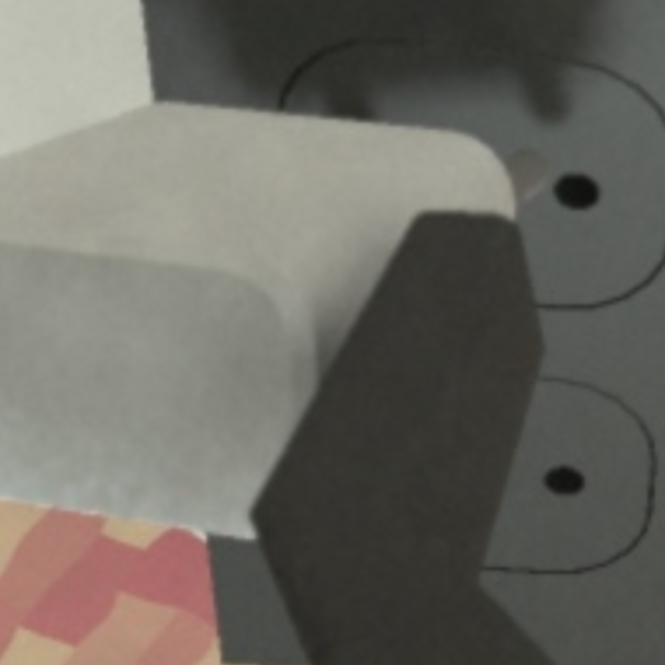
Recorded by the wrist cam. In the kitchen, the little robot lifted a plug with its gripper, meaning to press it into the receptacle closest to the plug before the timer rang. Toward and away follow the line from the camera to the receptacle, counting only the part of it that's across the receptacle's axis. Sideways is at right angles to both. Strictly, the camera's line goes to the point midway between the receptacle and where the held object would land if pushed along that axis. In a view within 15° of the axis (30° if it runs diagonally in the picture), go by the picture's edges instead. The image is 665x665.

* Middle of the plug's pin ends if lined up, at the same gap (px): [469, 208]
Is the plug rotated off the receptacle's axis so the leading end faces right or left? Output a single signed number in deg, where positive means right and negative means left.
+19
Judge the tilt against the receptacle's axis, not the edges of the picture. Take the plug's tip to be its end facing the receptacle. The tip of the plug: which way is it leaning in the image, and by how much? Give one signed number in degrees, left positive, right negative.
-19°
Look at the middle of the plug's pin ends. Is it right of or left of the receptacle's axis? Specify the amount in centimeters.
Left, 0.46 cm
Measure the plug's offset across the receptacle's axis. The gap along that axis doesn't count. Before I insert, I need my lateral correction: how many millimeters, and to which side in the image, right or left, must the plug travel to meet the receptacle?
4.6 mm, right
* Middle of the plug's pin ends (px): [439, 159]
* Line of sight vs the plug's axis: 36°
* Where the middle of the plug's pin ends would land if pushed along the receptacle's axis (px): [453, 134]
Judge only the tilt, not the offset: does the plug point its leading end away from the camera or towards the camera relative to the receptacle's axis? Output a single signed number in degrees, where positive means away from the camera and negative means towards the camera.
+8
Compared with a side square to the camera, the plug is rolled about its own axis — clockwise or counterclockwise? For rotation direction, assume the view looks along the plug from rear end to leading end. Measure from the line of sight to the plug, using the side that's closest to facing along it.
Clockwise
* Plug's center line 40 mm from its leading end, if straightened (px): [261, 490]
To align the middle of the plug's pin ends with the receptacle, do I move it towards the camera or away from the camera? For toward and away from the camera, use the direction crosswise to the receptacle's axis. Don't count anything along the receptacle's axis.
Away
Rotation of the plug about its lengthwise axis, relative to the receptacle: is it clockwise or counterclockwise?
Counterclockwise
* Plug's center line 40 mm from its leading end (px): [108, 347]
